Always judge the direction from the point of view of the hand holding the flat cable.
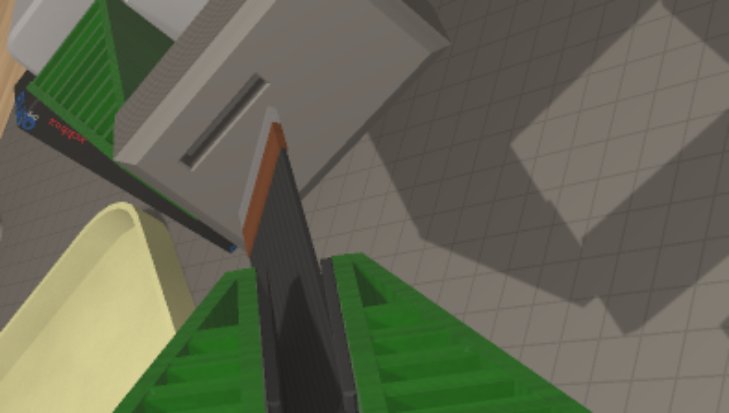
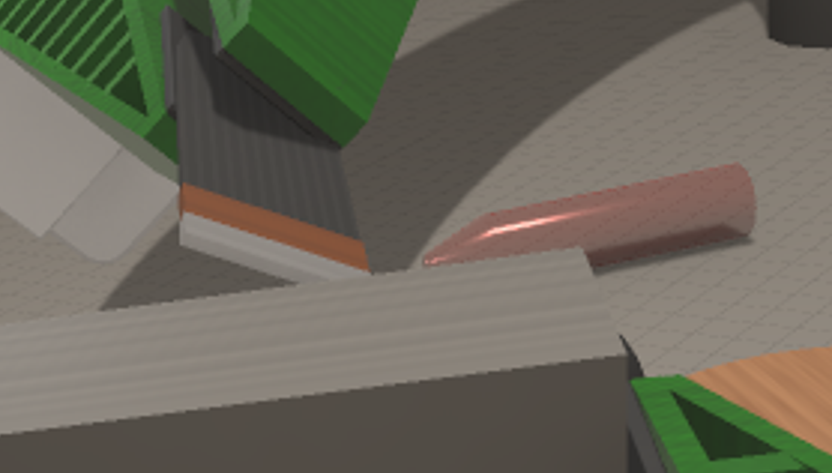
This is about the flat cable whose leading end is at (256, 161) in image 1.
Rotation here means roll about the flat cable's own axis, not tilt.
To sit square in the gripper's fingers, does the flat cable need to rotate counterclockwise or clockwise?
counterclockwise
